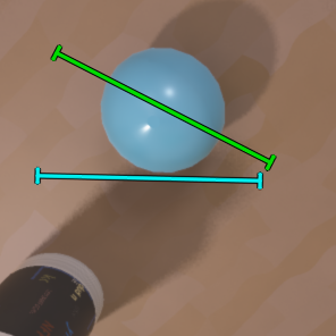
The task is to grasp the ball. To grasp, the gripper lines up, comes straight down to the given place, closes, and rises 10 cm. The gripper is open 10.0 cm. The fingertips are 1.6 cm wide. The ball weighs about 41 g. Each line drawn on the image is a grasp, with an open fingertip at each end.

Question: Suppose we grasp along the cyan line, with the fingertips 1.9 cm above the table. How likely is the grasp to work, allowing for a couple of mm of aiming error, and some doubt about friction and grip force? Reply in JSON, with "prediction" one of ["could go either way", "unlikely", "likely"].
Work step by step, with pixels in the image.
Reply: Open fingertips: [37, 175] and [260, 180]
Way in: clear.
The fingers overlap it by 1.7 cm from their tips.
They only catch its edge, so the first finger pushes it aside.
Answer: {"prediction": "unlikely"}
